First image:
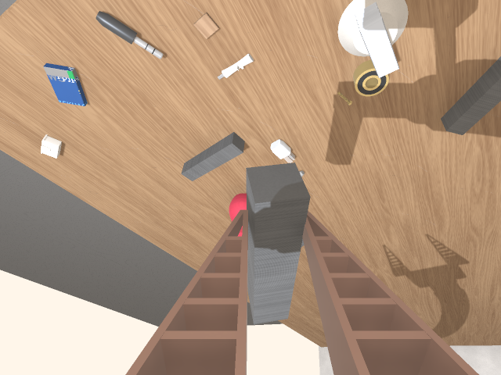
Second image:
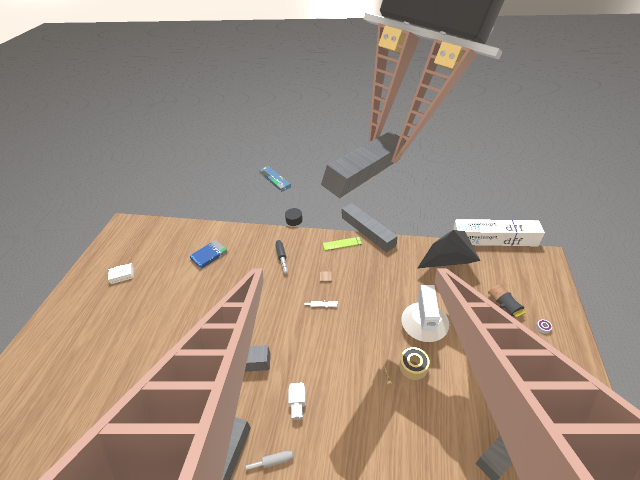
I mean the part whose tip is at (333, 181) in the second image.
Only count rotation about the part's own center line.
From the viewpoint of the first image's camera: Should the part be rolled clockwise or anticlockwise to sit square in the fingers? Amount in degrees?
10° clockwise
